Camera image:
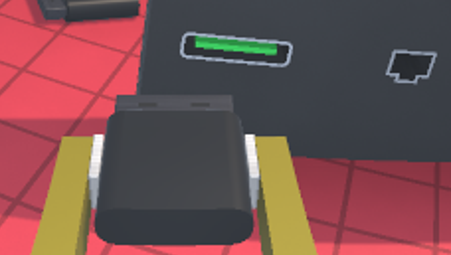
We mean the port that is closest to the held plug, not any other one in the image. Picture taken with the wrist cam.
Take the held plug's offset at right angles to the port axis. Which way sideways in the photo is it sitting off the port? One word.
left
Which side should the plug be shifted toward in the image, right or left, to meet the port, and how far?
Right, 17.0 mm
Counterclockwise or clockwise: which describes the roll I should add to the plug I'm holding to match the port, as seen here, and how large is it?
Clockwise, 7°.
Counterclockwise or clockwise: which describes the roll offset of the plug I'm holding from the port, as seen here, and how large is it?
Counterclockwise, 7°.
